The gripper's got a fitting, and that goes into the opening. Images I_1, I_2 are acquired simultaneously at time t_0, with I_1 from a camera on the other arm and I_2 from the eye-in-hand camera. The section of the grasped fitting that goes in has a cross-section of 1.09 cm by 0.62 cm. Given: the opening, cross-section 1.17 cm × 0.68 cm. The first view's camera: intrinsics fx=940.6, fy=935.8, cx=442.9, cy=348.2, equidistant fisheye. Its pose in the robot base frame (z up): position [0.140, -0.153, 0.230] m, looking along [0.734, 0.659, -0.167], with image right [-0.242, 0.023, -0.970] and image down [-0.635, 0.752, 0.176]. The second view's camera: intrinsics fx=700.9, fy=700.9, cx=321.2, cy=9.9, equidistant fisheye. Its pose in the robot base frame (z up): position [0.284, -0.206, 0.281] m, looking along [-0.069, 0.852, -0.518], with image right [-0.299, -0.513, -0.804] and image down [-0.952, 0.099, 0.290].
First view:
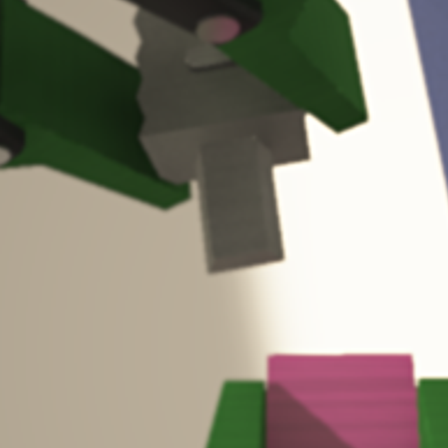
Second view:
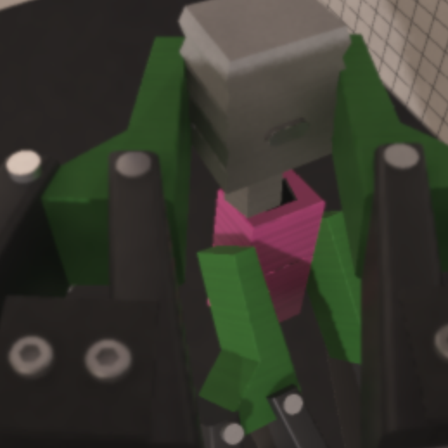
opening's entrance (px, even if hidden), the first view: (339, 366)
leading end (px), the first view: (244, 261)
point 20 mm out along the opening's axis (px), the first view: (336, 233)
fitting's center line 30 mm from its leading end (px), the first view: (221, 65)
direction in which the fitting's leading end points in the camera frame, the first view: [0.18, 0.96, -0.20]
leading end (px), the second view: (256, 201)
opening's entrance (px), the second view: (272, 195)
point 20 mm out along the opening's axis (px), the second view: (284, 123)
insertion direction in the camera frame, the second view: [-0.16, 0.89, 0.43]
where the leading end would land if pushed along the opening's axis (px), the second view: (250, 242)
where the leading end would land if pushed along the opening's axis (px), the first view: (242, 346)
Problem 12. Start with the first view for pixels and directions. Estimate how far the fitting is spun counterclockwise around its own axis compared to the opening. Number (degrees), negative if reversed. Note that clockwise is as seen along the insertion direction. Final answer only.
-3
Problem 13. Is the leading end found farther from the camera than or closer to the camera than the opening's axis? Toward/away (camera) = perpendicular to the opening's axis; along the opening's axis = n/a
closer
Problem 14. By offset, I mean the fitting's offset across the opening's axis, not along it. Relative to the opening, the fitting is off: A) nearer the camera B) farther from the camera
A
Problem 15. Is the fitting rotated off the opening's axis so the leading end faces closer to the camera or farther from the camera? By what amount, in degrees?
farther, 3°
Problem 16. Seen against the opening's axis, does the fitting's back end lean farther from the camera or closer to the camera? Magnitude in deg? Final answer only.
closer, 3°
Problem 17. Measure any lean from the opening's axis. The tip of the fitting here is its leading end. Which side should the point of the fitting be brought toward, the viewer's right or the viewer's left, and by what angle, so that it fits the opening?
The viewer's left, 8°
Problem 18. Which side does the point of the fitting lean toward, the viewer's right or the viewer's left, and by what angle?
The viewer's right, 8°
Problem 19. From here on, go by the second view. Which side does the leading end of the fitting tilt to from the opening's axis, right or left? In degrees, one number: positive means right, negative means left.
4
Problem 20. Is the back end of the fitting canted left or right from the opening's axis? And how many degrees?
left, 4°
